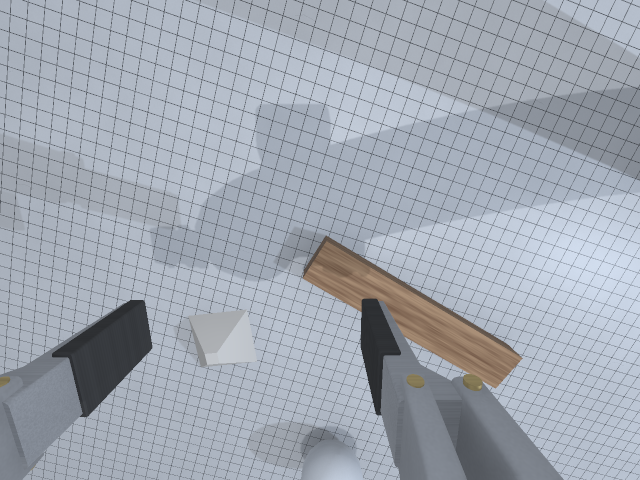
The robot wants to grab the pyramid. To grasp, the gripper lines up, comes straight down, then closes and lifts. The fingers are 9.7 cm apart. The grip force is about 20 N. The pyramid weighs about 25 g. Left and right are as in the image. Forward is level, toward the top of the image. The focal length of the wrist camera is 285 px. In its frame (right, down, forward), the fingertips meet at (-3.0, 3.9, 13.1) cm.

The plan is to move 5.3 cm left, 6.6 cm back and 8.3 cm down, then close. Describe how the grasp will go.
It slips out of the fingers as they lift.
